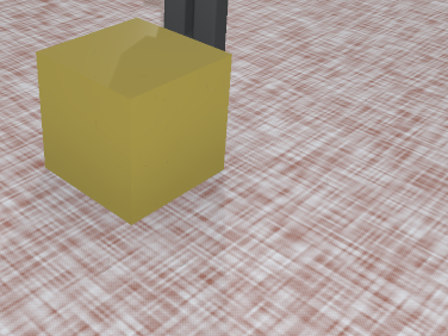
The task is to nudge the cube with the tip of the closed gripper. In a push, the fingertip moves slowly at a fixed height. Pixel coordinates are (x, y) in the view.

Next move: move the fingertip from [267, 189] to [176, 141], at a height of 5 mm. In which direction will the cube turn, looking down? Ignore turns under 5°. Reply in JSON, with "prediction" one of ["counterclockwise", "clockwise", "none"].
{"prediction": "counterclockwise"}
